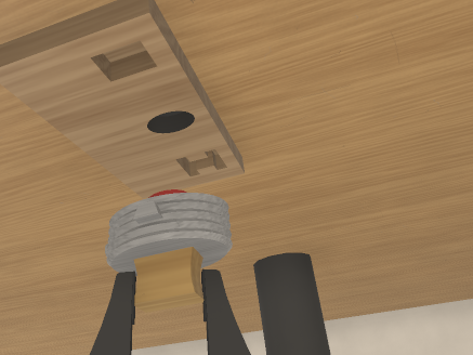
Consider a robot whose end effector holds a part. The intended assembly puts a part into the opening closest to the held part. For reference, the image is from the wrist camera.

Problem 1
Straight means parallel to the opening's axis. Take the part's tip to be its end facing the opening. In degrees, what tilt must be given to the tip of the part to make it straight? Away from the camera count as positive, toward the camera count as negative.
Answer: -8°

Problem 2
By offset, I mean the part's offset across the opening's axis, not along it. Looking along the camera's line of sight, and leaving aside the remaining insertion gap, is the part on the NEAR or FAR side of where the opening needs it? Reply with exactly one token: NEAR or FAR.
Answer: FAR

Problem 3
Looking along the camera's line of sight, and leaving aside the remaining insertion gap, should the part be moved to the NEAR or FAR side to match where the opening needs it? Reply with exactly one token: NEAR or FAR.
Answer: NEAR

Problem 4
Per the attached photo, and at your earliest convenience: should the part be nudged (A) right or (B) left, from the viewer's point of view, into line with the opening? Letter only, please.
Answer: A

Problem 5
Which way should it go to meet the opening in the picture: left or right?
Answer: Right

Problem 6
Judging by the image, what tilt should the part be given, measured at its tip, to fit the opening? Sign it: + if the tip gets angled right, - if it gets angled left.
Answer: -3°

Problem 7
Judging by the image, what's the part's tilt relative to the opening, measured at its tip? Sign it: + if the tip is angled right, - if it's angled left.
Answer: 3°

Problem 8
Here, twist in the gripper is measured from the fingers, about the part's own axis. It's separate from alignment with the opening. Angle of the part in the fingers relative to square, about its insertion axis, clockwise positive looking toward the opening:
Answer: -24°
